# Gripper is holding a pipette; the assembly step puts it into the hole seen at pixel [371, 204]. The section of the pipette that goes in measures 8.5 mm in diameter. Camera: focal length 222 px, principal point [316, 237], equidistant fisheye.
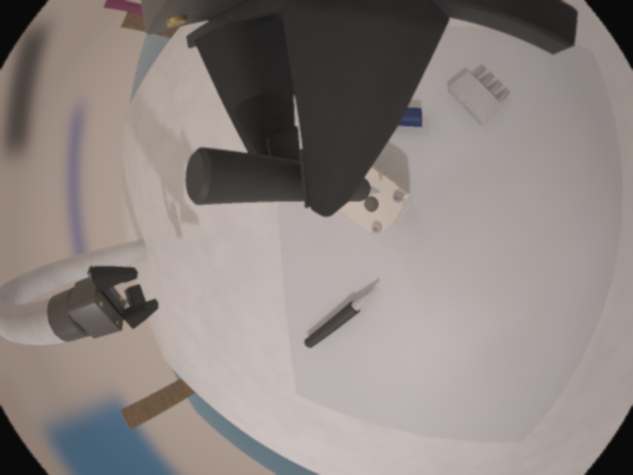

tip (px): [378, 191]
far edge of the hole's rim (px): [363, 204]
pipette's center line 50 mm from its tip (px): [333, 185]
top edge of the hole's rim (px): [370, 195]
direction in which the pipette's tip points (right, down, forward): [0.58, -0.13, 0.80]
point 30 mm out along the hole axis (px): [353, 206]
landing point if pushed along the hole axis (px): [382, 191]
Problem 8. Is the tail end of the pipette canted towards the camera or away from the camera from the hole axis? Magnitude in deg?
away, 4°
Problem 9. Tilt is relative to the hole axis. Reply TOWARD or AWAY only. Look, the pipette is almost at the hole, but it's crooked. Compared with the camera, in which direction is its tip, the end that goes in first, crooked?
TOWARD
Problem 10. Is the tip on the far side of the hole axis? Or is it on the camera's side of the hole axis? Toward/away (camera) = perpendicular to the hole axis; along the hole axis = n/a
camera's side
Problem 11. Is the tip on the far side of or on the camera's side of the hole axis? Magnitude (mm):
camera's side, 7.6 mm
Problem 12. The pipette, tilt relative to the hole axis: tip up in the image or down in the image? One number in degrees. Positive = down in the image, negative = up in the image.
2
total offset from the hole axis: 10.4 mm
